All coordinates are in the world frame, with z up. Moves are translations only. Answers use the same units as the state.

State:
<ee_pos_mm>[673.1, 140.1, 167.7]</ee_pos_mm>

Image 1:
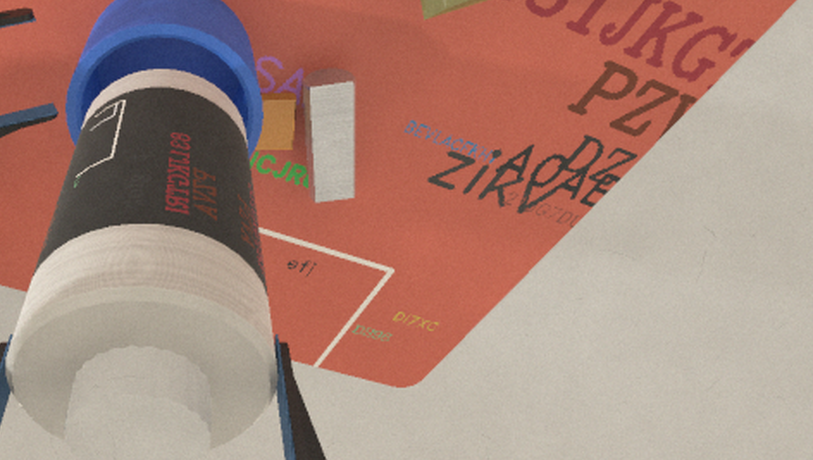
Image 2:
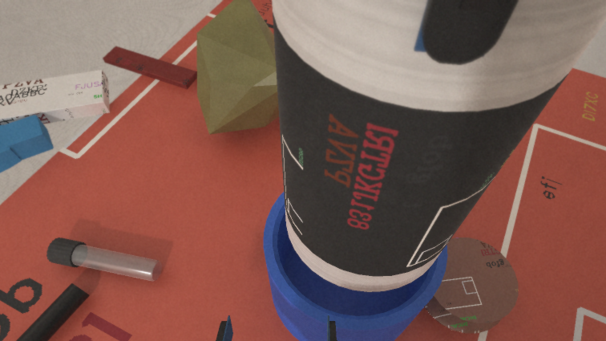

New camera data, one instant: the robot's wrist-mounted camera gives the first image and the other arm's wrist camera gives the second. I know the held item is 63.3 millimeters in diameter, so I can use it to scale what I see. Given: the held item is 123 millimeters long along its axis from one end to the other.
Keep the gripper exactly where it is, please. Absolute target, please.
[673.1, 140.1, 167.7]
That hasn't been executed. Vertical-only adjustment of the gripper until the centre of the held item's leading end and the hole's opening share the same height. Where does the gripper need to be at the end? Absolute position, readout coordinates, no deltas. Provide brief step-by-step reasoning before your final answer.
Now at [673.1, 140.1, 167.7]
Move by [0.0, 0.0, -15.2]
x: 673.1 + 0.0 = 673.1
y: 140.1 + 0.0 = 140.1
z: 167.7 - 15.2 = 152.5
Final answer: [673.1, 140.1, 152.5]
